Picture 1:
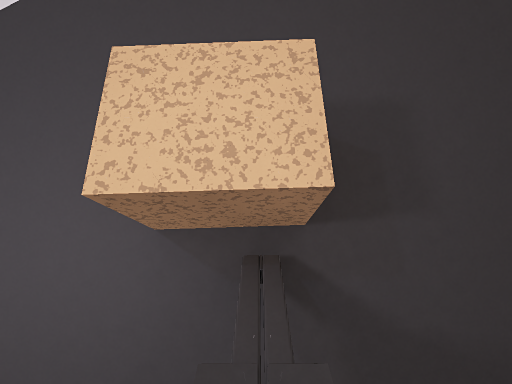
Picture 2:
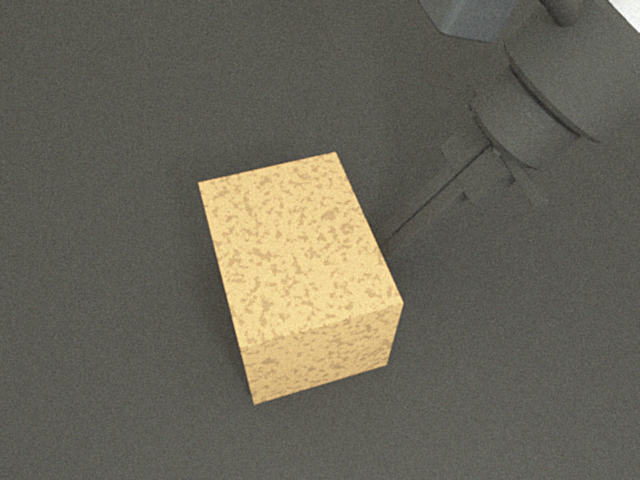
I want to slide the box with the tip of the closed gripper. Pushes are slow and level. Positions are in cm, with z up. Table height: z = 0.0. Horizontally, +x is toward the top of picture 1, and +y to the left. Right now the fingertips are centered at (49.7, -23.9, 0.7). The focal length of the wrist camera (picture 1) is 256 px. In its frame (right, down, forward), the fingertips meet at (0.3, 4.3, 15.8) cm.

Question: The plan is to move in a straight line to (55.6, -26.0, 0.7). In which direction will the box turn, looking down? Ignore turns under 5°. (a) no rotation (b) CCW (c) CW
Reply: b
